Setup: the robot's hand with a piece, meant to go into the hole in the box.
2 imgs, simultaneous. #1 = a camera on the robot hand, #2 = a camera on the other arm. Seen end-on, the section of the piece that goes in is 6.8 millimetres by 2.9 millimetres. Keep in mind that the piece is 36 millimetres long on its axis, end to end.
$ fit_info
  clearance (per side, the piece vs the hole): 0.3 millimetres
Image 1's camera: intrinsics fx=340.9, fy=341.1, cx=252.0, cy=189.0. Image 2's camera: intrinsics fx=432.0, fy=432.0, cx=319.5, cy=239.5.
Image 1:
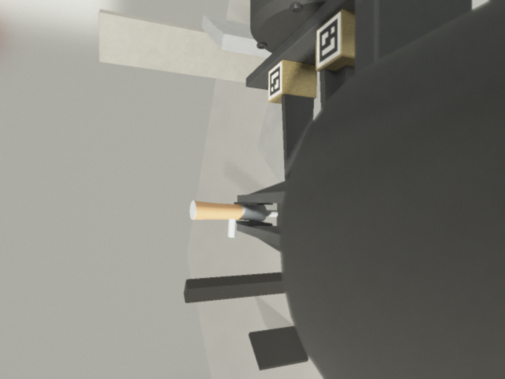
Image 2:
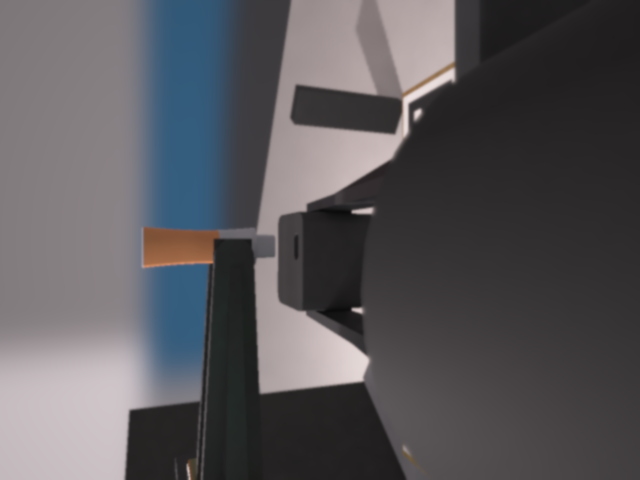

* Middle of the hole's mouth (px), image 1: (286, 206)
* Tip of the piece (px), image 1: (274, 213)
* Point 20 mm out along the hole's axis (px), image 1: (244, 205)
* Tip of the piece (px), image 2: (274, 246)
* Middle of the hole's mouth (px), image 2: (296, 246)
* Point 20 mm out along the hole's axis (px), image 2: (227, 246)
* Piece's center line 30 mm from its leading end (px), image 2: (166, 246)
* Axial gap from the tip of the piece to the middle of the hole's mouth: 6 mm
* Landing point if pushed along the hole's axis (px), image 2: (292, 246)
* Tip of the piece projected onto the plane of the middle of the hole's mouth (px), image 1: (286, 213)
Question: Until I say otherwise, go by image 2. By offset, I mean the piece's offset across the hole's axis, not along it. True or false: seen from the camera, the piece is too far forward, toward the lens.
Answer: False
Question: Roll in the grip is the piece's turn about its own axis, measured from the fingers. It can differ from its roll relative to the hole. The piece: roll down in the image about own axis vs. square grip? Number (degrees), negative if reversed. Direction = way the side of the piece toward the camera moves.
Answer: 0.0
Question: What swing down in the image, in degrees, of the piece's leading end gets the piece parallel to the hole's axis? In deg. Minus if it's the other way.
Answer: 0.3
